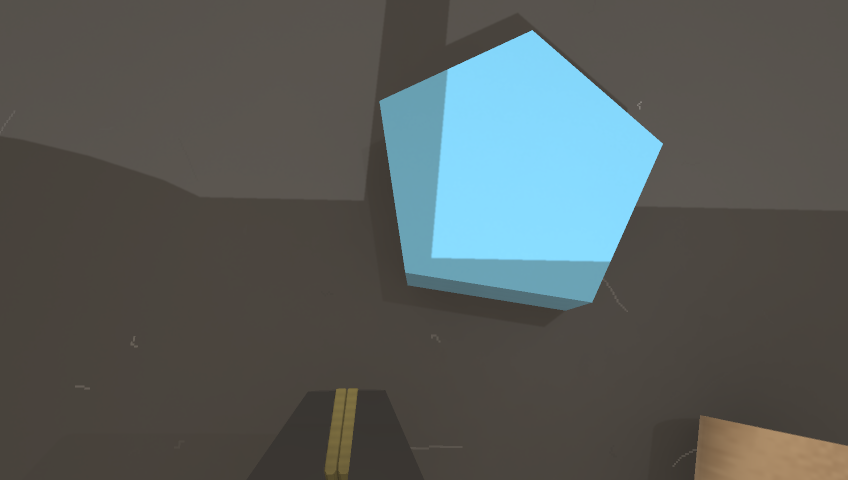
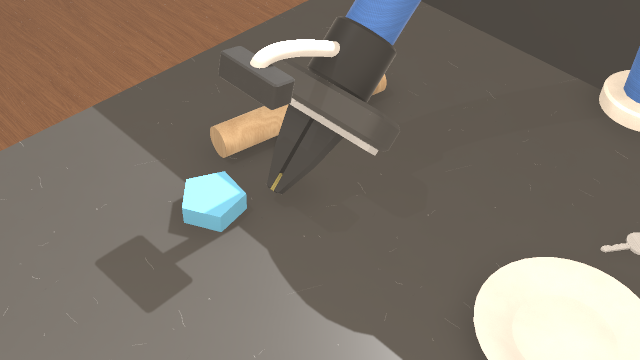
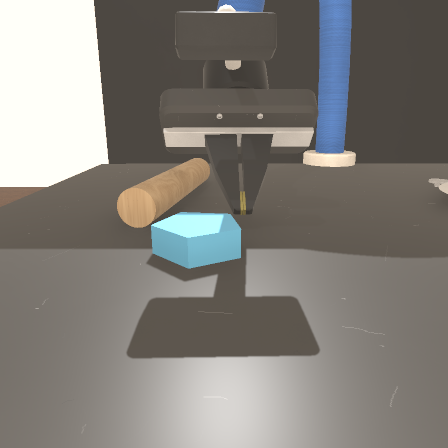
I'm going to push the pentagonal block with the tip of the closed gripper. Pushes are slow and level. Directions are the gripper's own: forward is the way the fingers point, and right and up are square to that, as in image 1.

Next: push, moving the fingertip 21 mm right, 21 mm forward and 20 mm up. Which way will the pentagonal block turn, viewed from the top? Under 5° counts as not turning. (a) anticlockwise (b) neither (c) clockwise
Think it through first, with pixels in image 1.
The push goes from (349, 400) to (454, 250).
In image 1, it goes mostly up.
The center of mass is at (506, 180). Projected to the push's height, it's at (509, 174).
The push's line passes through the center of mass.
Pushing up, through the center of mass, slides it with almost no turn.
Answer: b

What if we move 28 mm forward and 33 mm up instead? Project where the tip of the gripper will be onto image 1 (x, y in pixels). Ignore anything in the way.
(348, 178)

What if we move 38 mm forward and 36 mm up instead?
(351, 146)

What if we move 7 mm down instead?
(352, 423)
